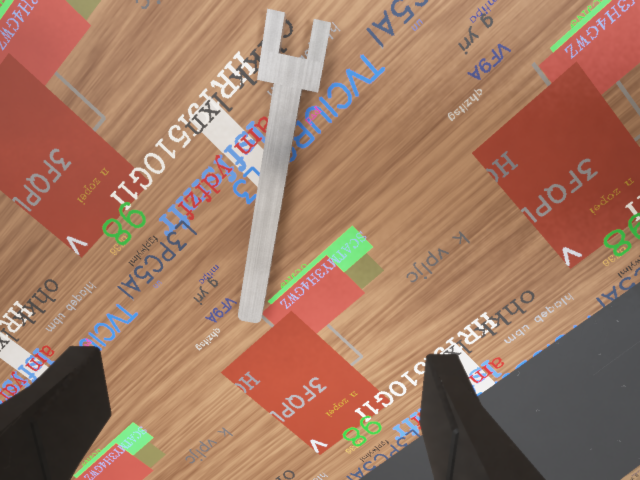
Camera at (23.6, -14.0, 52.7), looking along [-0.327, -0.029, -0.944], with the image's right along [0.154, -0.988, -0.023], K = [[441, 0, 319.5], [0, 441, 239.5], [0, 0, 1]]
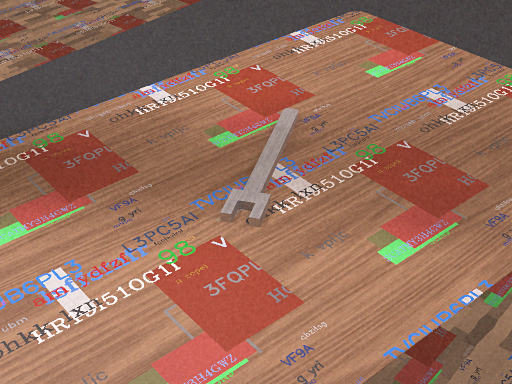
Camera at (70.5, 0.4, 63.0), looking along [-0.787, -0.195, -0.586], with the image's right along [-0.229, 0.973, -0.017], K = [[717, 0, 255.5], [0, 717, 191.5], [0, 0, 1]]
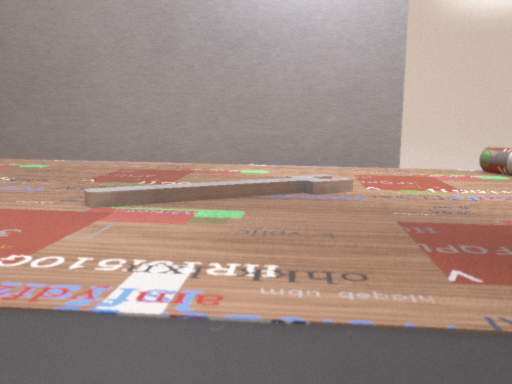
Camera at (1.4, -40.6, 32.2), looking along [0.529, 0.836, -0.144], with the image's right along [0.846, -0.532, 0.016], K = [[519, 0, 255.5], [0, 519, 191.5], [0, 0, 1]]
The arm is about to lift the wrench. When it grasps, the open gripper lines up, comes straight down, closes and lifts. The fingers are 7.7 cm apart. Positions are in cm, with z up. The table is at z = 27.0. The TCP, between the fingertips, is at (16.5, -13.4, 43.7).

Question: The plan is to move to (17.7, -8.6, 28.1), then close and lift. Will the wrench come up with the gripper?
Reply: No.

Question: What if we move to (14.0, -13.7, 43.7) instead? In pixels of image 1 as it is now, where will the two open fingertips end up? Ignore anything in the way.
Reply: (118, 463) and (410, 471)

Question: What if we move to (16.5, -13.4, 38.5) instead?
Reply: (176, 289) and (393, 293)

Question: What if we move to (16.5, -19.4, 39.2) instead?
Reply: (341, 323) and (565, 327)

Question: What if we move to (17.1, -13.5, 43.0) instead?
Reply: (122, 344) and (424, 351)

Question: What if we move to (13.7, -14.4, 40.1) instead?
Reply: (187, 385) and (411, 390)
